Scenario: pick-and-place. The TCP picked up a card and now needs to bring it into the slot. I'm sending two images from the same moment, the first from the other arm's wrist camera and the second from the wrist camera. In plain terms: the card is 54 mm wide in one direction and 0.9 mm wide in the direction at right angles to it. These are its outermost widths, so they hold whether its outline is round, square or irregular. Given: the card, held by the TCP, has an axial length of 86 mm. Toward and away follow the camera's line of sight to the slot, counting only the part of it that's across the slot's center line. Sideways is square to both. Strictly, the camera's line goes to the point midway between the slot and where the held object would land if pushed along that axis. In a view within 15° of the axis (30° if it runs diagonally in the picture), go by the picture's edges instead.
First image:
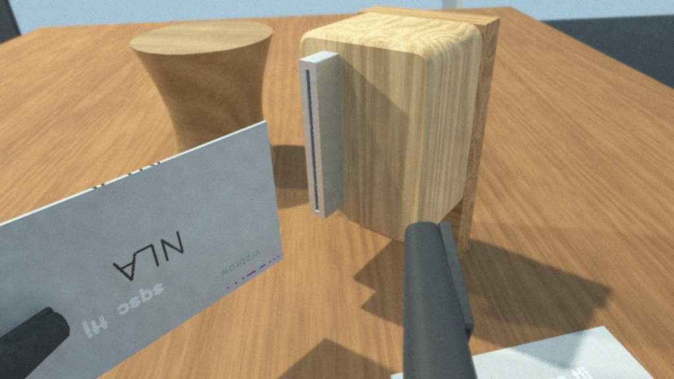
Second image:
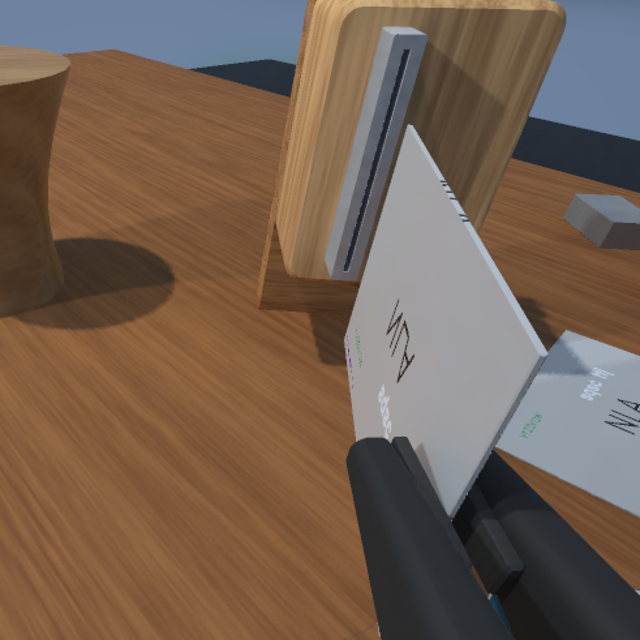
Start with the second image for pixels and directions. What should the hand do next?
Swing the card's tail end 5° right and 4° farther from the camera, pivoting on its tip. Move the card 7.5 mm right and 7.5 mm closer to the camera. Then slide it straight in.
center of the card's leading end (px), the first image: [275, 195]
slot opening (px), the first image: [312, 146]
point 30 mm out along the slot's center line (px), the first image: [250, 182]
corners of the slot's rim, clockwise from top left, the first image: [306, 72], [309, 73], [318, 209], [315, 207]
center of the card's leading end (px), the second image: [373, 245]
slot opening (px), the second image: [373, 173]
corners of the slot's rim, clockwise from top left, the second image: [403, 54], [409, 55], [349, 268], [344, 267]
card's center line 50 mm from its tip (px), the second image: [403, 365]
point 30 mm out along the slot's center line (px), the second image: [402, 220]
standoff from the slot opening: 19.5 mm
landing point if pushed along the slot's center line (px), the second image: [358, 214]
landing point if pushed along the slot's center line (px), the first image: [312, 171]
